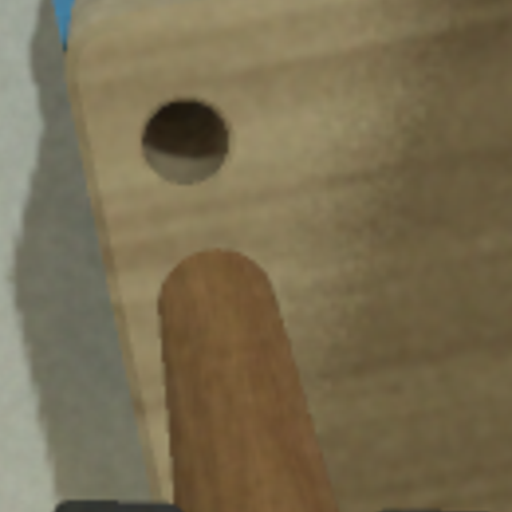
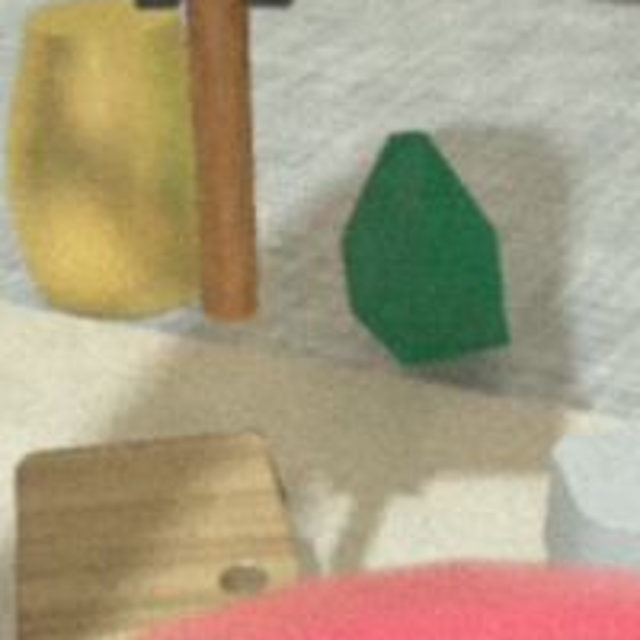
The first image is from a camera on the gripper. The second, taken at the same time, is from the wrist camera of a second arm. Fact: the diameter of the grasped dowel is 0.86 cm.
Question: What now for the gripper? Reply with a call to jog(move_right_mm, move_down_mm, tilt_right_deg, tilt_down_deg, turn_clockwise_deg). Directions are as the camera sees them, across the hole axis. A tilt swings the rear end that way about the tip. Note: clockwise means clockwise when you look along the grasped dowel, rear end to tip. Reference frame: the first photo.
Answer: jog(0.0, 0.0, 0, 0, 0)

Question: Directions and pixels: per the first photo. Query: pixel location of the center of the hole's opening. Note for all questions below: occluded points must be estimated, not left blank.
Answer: (186, 143)

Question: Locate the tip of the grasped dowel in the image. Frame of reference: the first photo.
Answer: (216, 305)

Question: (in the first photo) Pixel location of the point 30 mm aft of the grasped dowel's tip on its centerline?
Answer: (247, 472)

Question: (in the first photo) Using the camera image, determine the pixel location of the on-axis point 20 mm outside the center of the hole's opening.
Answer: (195, 193)

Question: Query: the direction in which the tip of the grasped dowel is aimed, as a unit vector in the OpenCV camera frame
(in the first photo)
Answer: [0.03, -0.26, 0.97]

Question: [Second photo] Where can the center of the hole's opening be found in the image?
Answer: (243, 577)

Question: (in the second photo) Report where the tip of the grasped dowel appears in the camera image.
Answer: (231, 308)

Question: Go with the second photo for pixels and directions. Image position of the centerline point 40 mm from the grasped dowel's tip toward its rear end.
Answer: (218, 39)

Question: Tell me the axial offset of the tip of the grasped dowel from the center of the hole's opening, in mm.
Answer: 51.9 mm

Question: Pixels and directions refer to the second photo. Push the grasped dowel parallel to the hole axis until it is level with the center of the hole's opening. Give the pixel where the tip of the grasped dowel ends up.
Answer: (243, 577)

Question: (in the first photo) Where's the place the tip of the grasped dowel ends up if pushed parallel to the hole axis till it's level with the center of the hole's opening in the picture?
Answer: (186, 144)

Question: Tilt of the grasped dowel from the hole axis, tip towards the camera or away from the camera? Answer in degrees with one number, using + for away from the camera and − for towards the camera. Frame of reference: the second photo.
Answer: 0
